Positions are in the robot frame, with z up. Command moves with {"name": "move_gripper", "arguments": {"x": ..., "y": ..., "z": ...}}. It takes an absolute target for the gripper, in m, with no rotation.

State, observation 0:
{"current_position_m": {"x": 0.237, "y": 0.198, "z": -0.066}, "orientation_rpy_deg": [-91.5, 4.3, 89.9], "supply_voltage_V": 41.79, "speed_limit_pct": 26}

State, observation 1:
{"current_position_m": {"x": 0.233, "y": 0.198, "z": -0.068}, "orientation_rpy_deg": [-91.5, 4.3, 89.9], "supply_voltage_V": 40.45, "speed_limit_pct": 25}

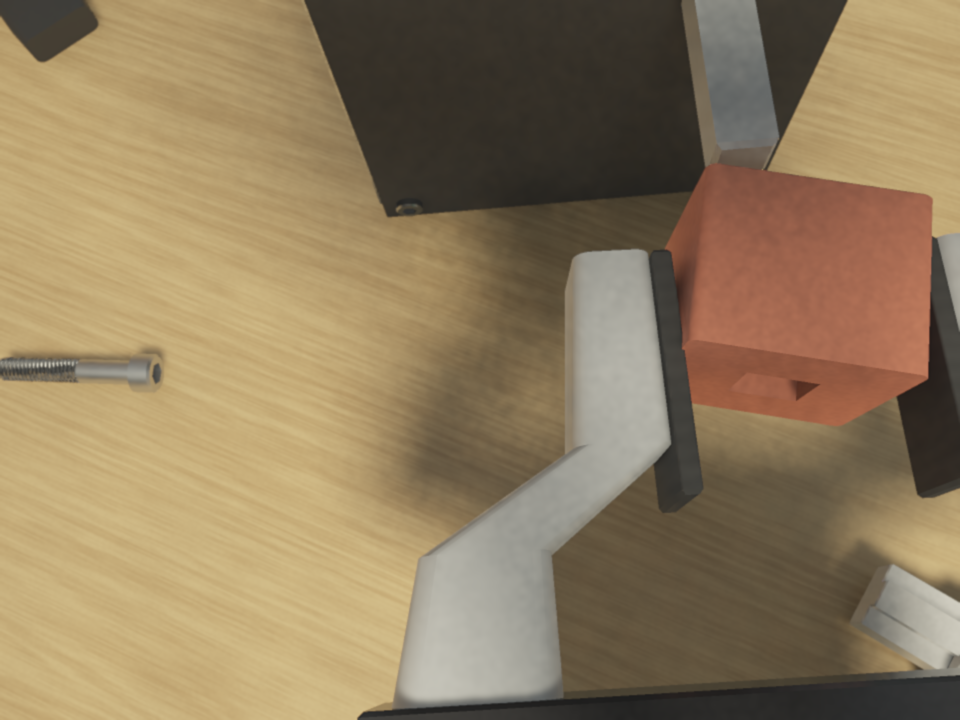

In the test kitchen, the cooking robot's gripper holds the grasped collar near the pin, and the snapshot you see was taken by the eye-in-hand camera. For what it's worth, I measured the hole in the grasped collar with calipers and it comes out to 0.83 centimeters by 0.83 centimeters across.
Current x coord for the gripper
0.233
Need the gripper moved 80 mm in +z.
{"name": "move_gripper", "arguments": {"x": 0.233, "y": 0.198, "z": 0.012}}
